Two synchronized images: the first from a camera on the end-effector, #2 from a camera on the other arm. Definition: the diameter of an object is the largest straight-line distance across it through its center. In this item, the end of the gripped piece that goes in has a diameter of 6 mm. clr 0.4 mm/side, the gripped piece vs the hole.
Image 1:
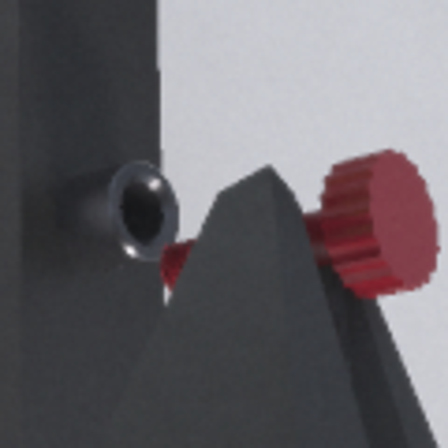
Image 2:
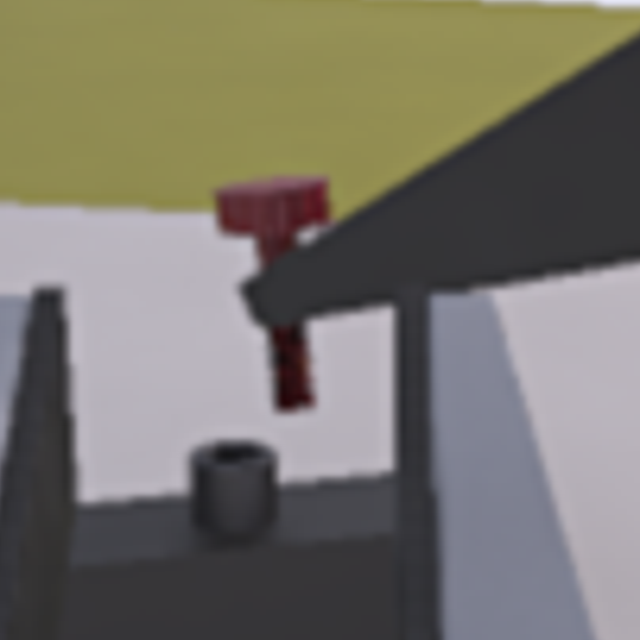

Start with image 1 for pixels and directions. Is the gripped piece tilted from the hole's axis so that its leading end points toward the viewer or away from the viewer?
Toward
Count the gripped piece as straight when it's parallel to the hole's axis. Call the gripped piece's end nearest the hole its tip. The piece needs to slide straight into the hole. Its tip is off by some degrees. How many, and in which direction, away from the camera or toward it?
8 degrees, toward the camera.
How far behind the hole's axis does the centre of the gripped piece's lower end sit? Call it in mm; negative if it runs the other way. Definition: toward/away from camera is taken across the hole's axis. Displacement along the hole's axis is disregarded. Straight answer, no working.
-3.8
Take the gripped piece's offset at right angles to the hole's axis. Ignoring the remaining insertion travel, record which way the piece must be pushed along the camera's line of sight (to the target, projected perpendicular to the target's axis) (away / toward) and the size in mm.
Away, 3.8 mm
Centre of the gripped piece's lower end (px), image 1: (174, 270)
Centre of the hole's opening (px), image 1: (147, 210)
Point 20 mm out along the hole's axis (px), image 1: (282, 178)
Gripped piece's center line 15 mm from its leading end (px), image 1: (289, 244)
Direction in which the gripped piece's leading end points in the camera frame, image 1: [-0.83, 0.18, 0.53]
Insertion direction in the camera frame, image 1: [-0.75, 0.15, 0.64]
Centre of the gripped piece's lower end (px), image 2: (294, 408)
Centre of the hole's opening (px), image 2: (232, 452)
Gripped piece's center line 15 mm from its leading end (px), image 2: (282, 292)
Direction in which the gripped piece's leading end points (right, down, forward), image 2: [0.10, 0.98, 0.16]
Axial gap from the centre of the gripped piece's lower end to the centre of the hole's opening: 5.6 mm
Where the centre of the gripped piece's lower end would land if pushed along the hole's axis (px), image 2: (296, 450)
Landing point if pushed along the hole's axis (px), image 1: (138, 277)
